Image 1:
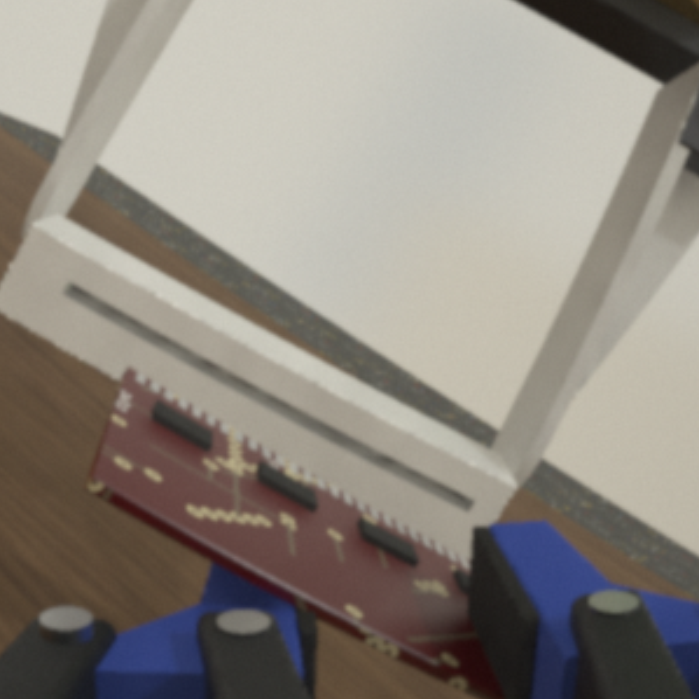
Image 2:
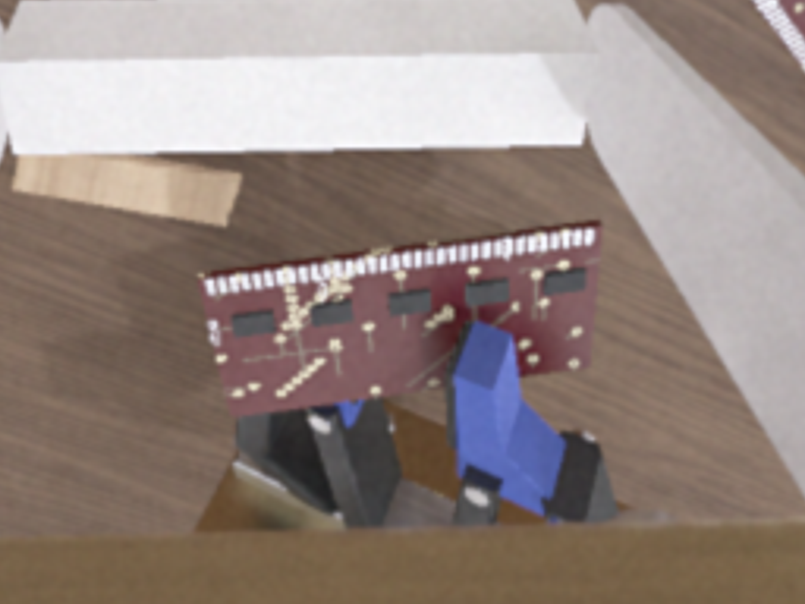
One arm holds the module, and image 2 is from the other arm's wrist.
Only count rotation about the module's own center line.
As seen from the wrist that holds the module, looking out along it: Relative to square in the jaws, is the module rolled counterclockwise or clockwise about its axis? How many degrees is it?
clockwise, 32°
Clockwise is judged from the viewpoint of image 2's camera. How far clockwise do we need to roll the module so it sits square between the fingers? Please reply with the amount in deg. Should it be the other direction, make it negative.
32
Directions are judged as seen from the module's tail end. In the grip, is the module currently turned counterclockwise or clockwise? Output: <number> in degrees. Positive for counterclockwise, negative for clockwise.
-32
